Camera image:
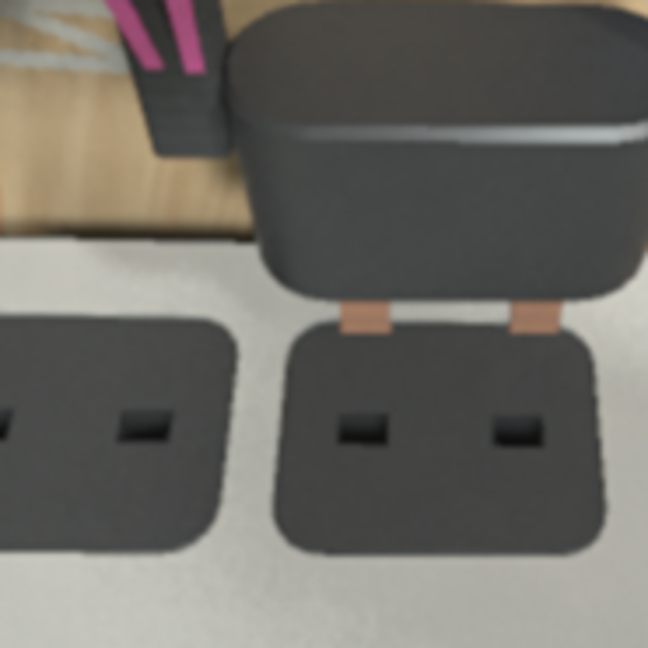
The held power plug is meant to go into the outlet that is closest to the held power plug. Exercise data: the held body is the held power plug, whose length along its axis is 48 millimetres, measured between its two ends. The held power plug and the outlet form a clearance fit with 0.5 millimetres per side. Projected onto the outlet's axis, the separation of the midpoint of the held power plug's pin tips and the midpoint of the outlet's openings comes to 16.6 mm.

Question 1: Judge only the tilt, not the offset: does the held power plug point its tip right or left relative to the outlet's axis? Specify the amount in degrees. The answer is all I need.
right, 1°
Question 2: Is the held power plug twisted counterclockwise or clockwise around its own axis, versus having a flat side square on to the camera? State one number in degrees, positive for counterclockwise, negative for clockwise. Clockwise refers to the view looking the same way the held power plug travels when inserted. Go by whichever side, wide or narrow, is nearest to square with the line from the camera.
3
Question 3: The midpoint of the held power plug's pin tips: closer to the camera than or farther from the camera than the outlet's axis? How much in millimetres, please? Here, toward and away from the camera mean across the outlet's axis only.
farther, 7.9 mm
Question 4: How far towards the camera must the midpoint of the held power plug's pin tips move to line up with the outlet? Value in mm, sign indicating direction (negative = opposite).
7.9
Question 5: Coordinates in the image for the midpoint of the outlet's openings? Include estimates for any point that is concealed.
[441, 430]
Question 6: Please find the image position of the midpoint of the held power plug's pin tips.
[450, 322]
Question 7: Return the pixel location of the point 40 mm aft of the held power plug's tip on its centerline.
[458, 117]
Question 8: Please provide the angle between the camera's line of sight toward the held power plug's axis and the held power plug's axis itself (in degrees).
31°
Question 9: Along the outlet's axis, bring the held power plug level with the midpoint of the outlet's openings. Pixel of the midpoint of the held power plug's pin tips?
[445, 380]
